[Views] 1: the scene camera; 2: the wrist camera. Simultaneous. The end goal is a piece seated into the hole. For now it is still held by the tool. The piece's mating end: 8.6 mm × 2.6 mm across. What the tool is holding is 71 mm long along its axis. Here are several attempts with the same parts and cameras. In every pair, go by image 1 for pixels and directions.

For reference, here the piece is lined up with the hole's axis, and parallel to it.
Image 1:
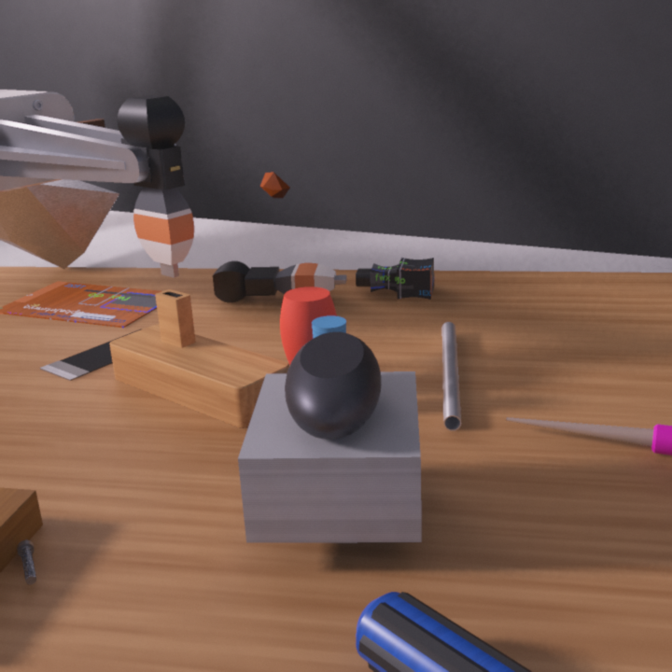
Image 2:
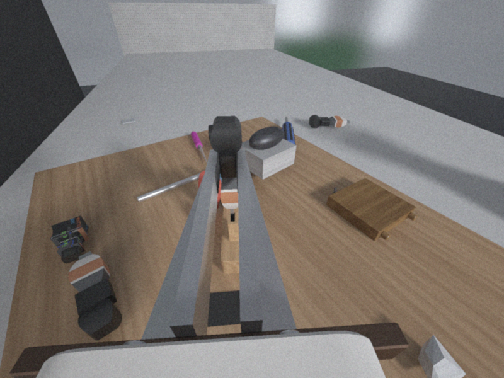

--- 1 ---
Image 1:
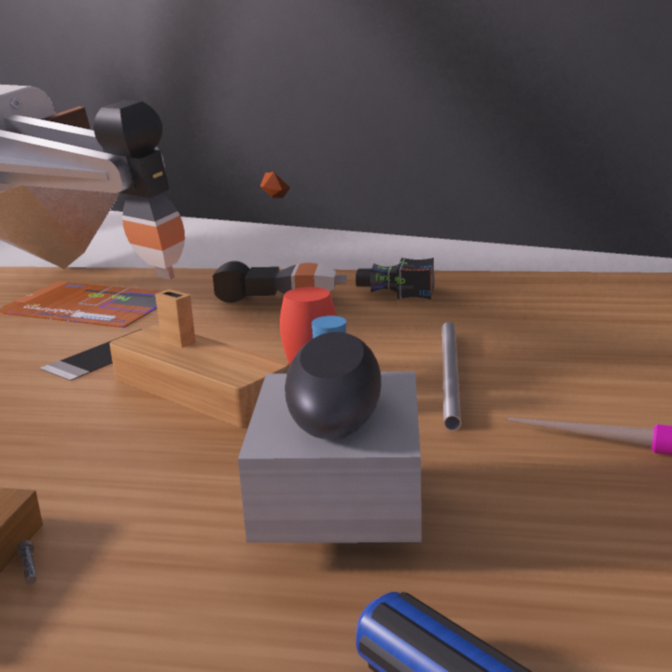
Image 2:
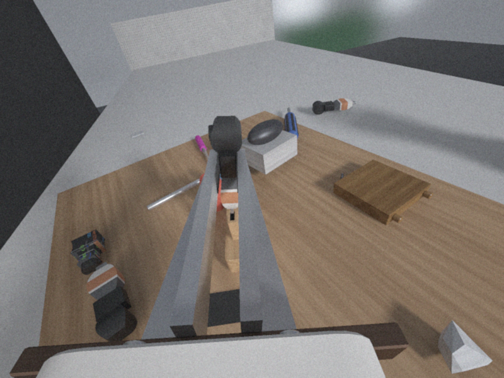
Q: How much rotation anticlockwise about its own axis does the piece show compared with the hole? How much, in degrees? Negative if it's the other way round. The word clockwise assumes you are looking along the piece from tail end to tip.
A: 0
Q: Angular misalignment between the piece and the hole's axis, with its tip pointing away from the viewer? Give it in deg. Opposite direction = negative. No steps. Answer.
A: 6
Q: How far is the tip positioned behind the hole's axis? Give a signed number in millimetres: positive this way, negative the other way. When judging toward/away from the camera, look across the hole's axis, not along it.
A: 0
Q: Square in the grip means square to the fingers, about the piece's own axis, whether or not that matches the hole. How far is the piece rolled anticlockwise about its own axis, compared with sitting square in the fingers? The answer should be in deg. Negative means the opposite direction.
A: 0
